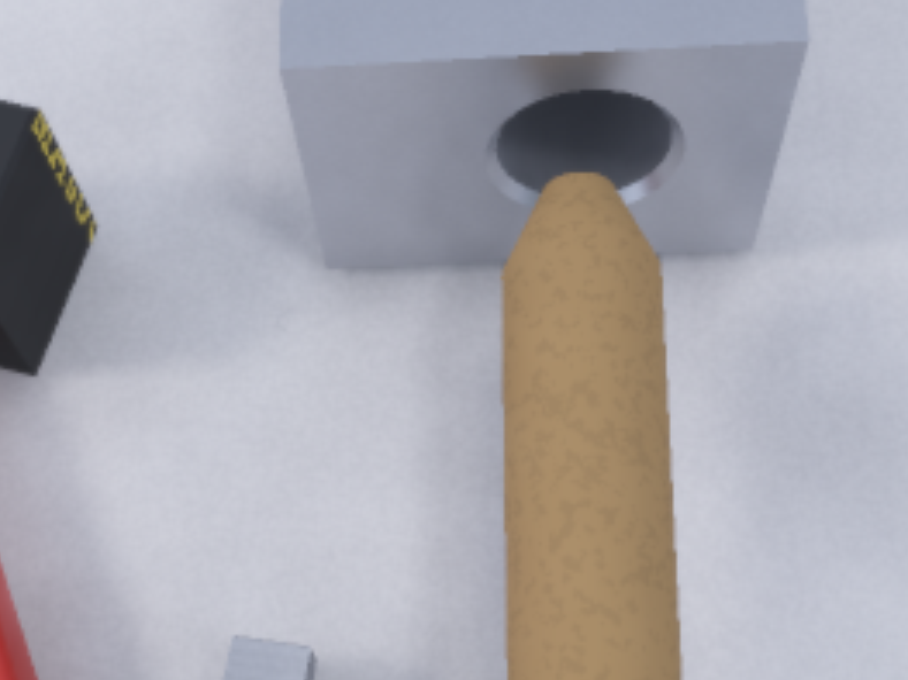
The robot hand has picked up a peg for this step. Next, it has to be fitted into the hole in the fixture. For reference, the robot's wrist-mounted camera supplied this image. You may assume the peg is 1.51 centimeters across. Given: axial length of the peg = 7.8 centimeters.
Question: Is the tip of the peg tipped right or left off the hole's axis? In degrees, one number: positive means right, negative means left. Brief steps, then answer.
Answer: Tip at (578, 194)
30 mm back along its center line: (587, 479)
If it were straight, that would be at (591, 479)
The difference has a component of 4.1 px left
At about 11.11 px/mm, that's 4.1 / 11.11 = 0.4 mm
Its rear end leans asin(0.4 / 30) = 1° that way, so its tip points right
Answer: 1
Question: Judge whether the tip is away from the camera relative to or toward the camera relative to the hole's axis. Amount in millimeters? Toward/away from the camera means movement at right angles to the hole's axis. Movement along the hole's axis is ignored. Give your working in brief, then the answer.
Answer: Tip at (578, 194), hole at (584, 155)
Gap along the axis ≈ 6.4 mm
Pushed straight in, it lands at (575, 138)
Its miss has a component of 18.2 px toward the camera
Scale that way ≈ 6.26 px/mm
Offset = 18.2 / 6.26 = 2.9 mm
Answer: Toward, 2.9 mm
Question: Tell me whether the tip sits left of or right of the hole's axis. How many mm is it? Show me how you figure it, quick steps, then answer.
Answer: Tip at (578, 194), hole at (584, 155)
Gap along the axis ≈ 6.4 mm
Pushed straight in, it lands at (575, 138)
Its miss has a component of 7.6 px left
Scale that way ≈ 10.2 px/mm
Offset = 7.6 / 10.2 = 0.7 mm
Answer: Left, 0.7 mm
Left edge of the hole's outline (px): (496, 163)
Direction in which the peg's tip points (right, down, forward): [0.00, -0.96, 0.29]
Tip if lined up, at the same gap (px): (586, 210)
